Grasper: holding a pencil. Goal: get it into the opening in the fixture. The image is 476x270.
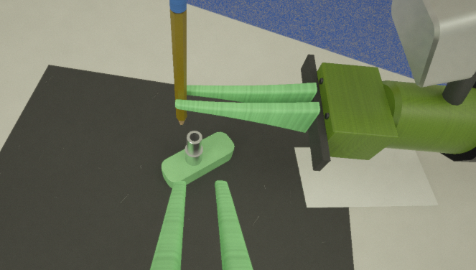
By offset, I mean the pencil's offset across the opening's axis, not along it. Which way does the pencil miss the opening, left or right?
left
